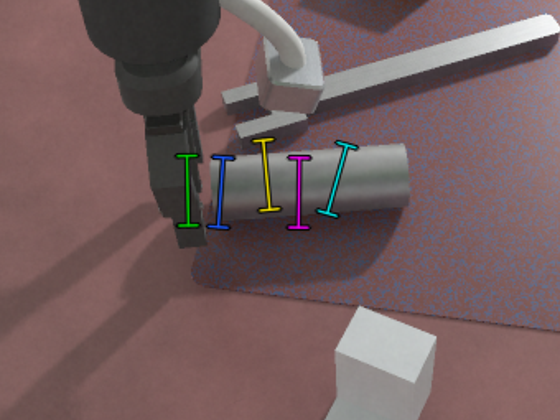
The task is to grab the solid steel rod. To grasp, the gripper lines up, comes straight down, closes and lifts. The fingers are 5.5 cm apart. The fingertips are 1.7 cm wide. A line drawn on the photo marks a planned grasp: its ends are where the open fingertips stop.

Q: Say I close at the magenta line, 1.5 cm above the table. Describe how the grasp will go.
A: It's held firmly, and lifts cleanly.
